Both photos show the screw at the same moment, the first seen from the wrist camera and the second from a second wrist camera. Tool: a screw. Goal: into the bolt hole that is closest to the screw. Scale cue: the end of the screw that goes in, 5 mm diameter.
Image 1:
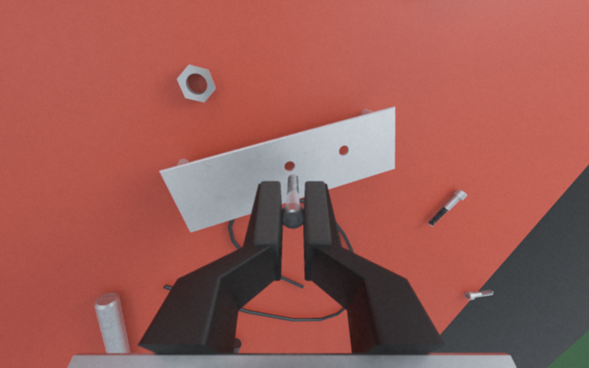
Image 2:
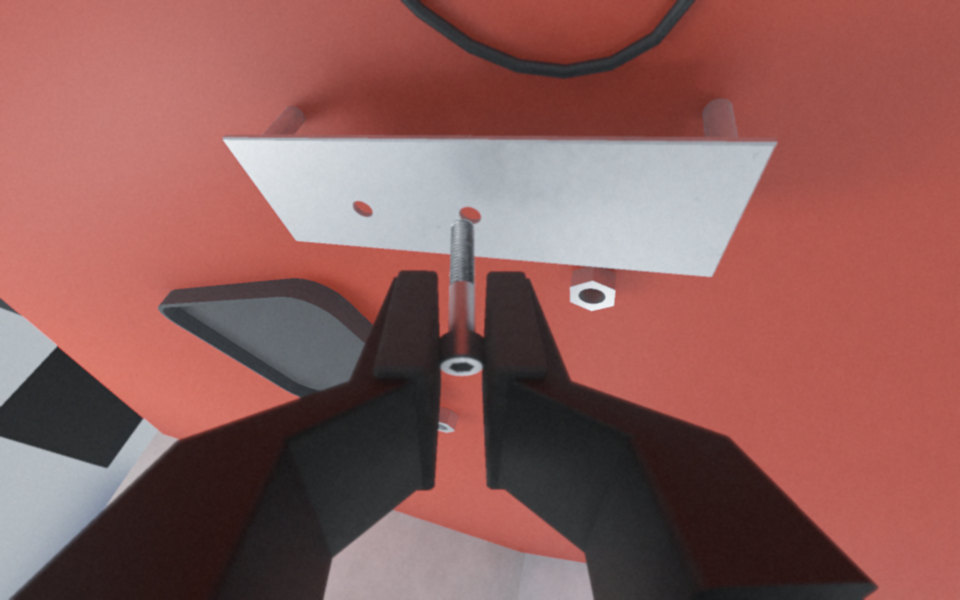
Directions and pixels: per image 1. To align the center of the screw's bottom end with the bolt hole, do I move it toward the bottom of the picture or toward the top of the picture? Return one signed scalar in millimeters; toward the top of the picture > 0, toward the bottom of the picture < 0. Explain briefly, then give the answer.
Tip at (293, 178), bolt hole at (289, 166)
Gap along the axis ≈ 6.8 mm
Pushed straight in, it lands at (289, 172)
Its miss has a component of 6.3 px toward the bottom of the picture
Scale that way ≈ 1.98 px/mm
Offset = 6.3 / 1.98 = 3.2 mm
Answer: 3.2
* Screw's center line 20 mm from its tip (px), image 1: (293, 202)
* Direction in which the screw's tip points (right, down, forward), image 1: [0.00, -0.45, 0.89]
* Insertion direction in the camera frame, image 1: [-0.26, -0.43, 0.87]
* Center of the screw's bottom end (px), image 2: (462, 226)
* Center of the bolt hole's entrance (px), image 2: (470, 215)
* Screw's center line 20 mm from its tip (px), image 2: (462, 307)
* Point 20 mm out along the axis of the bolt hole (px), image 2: (444, 285)
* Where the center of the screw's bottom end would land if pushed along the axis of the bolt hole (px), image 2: (470, 205)
